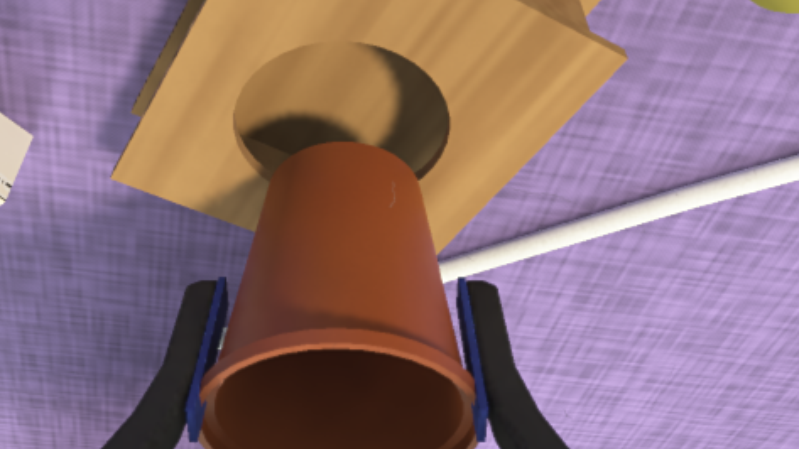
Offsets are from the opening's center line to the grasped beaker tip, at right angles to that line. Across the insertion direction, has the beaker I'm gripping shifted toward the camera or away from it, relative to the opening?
It has shifted away from the camera.
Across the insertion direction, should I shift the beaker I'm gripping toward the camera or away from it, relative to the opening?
I should shift it toward the camera.
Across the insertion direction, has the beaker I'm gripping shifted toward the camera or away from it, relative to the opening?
It has shifted away from the camera.
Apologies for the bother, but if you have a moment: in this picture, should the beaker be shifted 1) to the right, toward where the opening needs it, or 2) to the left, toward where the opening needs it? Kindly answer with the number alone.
2
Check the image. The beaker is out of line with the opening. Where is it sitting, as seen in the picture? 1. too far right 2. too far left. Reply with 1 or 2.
1
